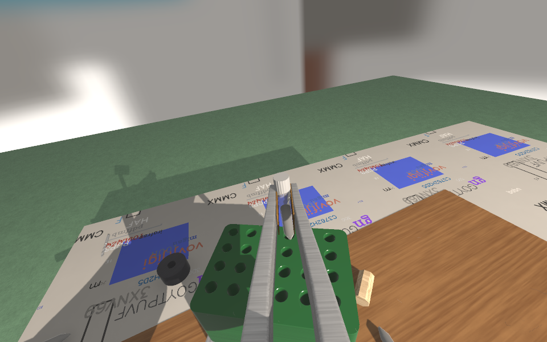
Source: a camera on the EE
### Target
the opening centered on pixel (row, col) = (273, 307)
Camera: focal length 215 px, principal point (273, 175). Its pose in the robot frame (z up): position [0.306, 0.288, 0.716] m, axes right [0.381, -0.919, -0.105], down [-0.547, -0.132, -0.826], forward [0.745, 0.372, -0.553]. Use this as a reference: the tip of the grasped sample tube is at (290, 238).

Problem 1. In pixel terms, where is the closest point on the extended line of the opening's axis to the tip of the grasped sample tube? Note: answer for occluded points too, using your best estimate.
(306, 264)

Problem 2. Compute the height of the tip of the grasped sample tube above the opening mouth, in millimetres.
13.9

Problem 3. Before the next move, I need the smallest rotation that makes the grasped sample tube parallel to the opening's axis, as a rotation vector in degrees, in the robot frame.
[2, 1, 0]

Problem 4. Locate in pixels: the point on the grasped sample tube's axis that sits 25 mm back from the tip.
(287, 220)

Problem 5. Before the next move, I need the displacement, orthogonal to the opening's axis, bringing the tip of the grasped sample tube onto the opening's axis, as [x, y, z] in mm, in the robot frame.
[-21.1, -22.2, 0.0]

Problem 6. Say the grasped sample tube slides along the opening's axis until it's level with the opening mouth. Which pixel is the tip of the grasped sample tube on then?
(291, 247)

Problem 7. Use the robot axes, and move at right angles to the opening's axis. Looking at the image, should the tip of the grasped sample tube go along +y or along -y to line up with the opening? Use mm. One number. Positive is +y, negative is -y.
-22.2

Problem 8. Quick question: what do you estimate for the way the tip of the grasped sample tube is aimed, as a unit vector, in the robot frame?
[0.01, -0.03, -1.00]

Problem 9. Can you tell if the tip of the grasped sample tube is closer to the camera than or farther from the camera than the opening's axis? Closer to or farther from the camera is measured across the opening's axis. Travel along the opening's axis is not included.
farther

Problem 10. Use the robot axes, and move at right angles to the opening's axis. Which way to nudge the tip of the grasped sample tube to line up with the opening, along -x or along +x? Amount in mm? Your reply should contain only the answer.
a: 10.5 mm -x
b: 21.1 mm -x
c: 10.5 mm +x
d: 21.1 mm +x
b

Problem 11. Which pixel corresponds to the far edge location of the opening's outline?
(306, 267)

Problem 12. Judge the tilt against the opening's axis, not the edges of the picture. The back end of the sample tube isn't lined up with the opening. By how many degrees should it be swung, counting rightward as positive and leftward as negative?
+2°

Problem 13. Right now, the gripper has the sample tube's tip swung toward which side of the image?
Right

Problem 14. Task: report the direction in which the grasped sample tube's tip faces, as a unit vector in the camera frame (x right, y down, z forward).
[0.14, 0.82, 0.55]
